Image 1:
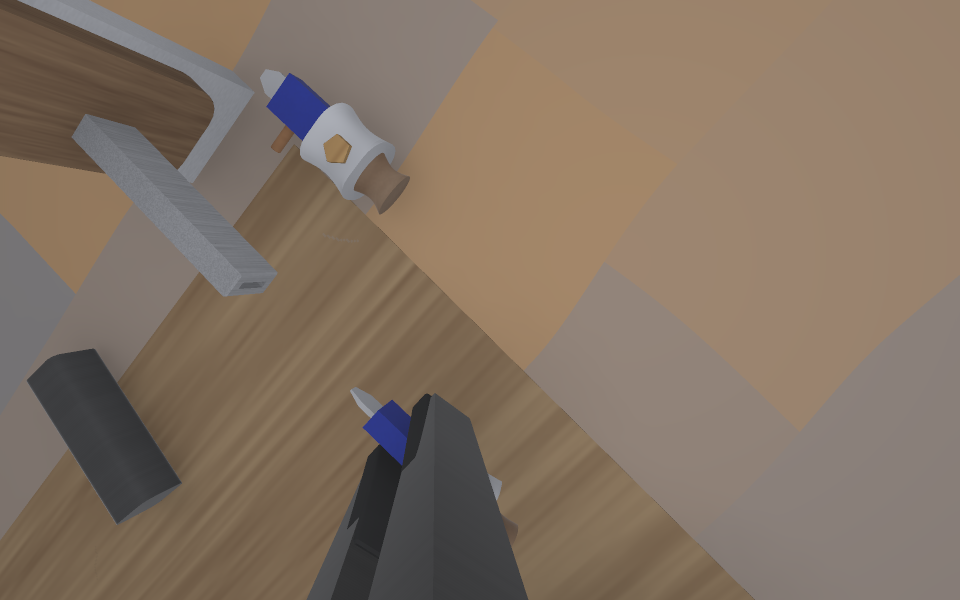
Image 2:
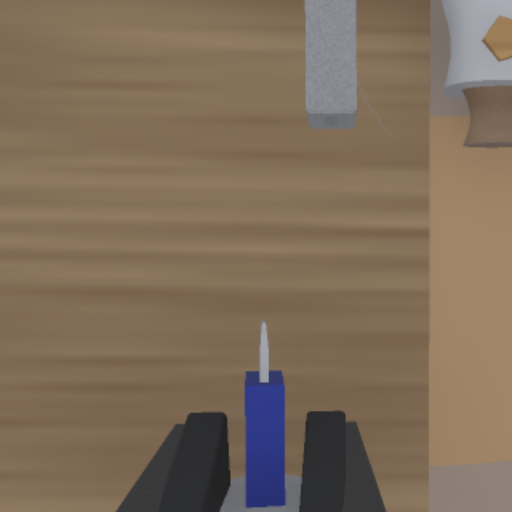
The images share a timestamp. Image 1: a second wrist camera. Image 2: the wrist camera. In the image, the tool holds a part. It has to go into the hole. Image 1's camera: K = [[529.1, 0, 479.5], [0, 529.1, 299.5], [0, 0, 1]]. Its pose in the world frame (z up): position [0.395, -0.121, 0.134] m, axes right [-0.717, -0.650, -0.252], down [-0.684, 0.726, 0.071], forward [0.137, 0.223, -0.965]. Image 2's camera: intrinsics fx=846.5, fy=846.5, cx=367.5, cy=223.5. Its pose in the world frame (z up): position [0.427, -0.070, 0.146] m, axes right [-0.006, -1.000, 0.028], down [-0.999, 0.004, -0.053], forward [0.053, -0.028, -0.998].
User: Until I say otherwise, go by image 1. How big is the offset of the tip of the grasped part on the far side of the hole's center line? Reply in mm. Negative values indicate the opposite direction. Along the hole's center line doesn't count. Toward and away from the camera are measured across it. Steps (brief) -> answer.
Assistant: Image 1: leading end at (352, 388), hole at (252, 285)
Image 2: leading end at (263, 321), hole at (331, 121)
Let g be the gap along the axis, d the offset away from image 1's camera, and s the offset to the right in image 1
s ≈ 0.0 mm
In image 1 it looks 32.5 mm out along the axis: 0.9 g + 0.43 d = 32.5
In image 2 it looks -10.0 mm across the axis (right is positive): -0.48 d + 0.88 s = -10.0
Solving: g = 26.2 mm, d = 20.8 mm
Answer: 20.8

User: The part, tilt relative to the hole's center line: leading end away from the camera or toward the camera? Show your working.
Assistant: Leading end at (352, 388)
50 mm back along its center line: (508, 538)
If it were straight, that would be at (505, 547)
The difference has a component of 2.7 px away from the camera
At about 0.91 px/mm, that's 2.7 / 0.91 = 3.0 mm
Its back end leans asin(3.0 / 50) = 3° that way, so its leading end points toward the camera
Answer: toward

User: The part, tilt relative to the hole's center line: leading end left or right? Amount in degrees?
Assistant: left, 2°

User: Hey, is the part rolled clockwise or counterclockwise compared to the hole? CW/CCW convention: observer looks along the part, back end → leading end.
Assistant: clockwise

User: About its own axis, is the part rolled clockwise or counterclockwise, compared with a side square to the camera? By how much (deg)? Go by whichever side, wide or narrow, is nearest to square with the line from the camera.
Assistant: counterclockwise, 23°

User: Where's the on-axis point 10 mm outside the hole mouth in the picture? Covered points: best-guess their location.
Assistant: (285, 318)

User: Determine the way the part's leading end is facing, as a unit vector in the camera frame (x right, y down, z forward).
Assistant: [-0.73, -0.68, 0.07]

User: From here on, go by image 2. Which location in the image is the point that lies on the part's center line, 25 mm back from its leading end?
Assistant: (265, 492)

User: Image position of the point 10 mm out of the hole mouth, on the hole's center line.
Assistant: (332, 200)

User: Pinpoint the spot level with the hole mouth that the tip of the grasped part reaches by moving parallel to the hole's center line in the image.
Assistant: (263, 142)

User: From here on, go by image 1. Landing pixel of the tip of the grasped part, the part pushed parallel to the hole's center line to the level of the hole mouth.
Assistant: (279, 312)
